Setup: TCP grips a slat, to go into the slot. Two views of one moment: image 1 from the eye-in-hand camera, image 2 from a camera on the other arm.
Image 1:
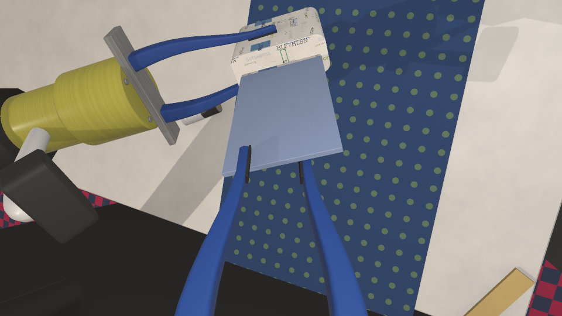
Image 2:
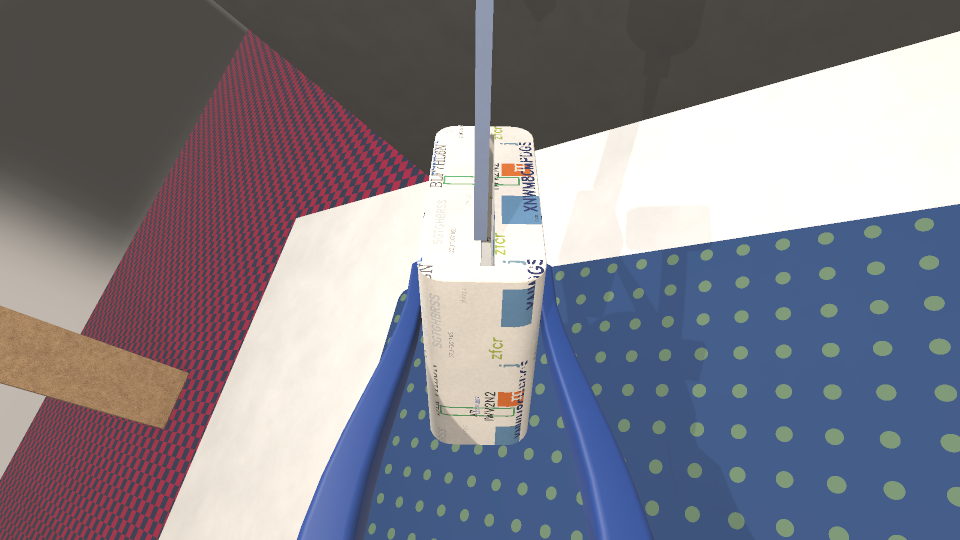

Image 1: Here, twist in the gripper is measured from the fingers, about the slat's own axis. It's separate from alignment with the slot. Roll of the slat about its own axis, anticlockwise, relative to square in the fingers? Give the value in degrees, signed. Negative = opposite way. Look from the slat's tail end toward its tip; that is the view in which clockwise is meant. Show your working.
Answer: Across its tip, its midline runs from (241, 78) to (321, 57)
Square in the fingers, that would run from (239, 67) to (322, 69)
So it's rolled about 17° anticlockwise
Answer: 17
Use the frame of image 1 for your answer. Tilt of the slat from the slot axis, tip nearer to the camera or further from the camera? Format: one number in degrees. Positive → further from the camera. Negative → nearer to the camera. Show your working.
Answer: Tip at (280, 68)
50 mm back along its center line: (281, 106)
If it were straight, that would be at (281, 106)
The difference has a component of 0.2 px further from the camera
At about 1.53 px/mm, that's 0.2 / 1.53 = 0.1 mm
Its tail end leans asin(0.1 / 50) = 0° that way
Answer: 0
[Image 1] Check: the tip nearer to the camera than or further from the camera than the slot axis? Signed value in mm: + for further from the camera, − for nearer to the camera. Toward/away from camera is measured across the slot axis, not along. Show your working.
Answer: Image 1: tip at (280, 68), slot at (280, 66)
Image 2: tip at (482, 167), slot at (488, 190)
Let g be the gap along the axis, d the offset away from image 1's camera, and s the offset to the right in image 1
s ≈ 0.0 mm
In image 1 it looks 1.0 mm out along the axis: 0.41 g + 0.91 d = 1.0
In image 2 it looks 5.5 mm out along the axis: 0.83 g - 0.14 d + 0.54 s = 5.5
Solving: g = 6.3 mm, d = -1.8 mm
Answer: -1.8
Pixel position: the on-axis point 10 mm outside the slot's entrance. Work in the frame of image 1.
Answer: (280, 72)
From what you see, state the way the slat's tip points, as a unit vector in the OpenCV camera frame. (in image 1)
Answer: [0.00, -0.64, 0.77]
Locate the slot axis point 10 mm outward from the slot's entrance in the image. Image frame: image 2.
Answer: (489, 155)
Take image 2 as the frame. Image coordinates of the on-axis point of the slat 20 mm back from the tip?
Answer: (483, 89)
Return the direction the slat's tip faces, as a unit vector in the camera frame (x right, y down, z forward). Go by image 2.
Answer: [-0.02, 0.75, 0.67]
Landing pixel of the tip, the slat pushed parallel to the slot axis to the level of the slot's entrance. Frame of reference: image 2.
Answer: (481, 189)
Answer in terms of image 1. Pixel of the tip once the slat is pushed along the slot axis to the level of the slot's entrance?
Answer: (280, 64)
